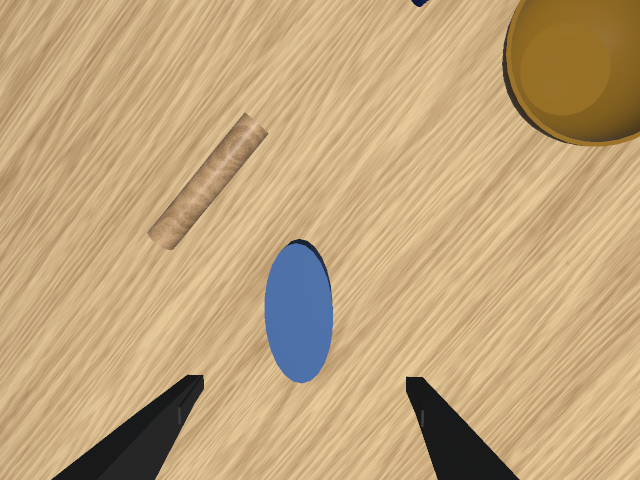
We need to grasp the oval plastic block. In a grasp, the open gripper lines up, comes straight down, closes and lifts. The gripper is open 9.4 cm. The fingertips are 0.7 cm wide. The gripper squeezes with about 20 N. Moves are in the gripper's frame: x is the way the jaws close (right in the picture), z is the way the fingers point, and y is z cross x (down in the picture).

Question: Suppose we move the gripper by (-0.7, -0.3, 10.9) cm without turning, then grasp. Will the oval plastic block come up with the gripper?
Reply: Yes
